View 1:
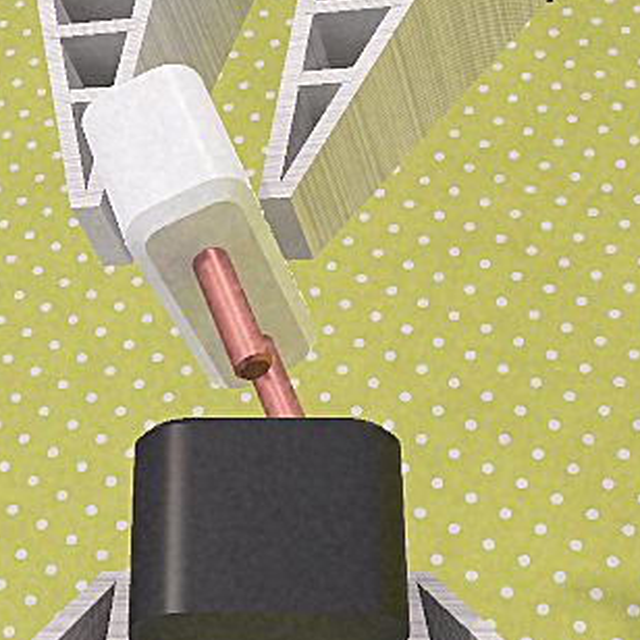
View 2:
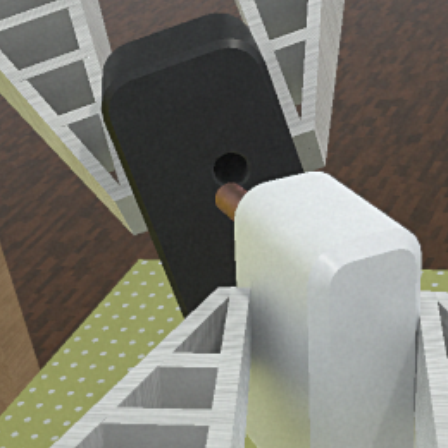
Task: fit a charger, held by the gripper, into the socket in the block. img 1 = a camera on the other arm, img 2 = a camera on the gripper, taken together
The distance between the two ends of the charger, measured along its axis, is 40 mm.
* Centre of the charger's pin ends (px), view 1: x=278, y=411
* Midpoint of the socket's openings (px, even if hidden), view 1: x=242, y=526
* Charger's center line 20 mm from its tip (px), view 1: x=225, y=283
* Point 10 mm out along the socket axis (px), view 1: x=242, y=444
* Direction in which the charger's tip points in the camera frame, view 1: [0.31, 0.77, -0.56]
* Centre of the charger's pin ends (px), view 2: x=230, y=255
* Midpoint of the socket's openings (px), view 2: x=251, y=223
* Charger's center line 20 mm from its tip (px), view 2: x=295, y=315
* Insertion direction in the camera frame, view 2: [-0.15, -0.30, 0.94]
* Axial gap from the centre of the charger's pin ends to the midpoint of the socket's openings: 13.2 mm
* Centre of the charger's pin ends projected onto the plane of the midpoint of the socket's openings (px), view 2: x=222, y=221
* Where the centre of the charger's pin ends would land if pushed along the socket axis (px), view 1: x=279, y=520

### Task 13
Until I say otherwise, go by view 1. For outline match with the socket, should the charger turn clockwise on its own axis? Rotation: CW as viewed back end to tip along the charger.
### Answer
No

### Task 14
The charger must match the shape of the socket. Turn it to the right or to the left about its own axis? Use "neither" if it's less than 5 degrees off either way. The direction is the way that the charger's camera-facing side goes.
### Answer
Right

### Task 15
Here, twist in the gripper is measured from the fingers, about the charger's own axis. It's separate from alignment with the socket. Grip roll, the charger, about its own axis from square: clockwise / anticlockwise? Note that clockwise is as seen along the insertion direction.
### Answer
Anticlockwise

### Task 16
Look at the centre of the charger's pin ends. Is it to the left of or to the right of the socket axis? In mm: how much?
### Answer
4.1 mm right

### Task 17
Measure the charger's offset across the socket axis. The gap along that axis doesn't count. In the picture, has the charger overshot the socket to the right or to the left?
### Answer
It has overshot to the right.

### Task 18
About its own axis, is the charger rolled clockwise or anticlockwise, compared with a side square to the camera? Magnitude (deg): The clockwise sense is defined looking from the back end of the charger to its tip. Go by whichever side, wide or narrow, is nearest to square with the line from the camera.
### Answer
4 degrees clockwise

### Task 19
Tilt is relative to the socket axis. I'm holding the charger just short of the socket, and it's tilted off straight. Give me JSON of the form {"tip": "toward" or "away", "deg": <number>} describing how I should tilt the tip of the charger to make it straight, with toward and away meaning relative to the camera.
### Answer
{"tip": "away", "deg": 9}

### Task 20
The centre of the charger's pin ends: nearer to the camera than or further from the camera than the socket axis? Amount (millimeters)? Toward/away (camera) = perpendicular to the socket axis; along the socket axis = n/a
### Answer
1.9 mm nearer

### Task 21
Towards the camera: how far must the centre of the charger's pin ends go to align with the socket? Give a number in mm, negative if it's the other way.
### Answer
-1.9

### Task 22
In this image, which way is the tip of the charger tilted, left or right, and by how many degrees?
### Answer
Right, 18 degrees

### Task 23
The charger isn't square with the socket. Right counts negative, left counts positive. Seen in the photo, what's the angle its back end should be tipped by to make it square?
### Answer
-18°

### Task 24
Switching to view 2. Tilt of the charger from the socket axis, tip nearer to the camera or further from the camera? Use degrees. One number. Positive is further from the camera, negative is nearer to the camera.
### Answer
-8

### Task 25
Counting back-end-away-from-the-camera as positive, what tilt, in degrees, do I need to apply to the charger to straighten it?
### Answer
-8 degrees
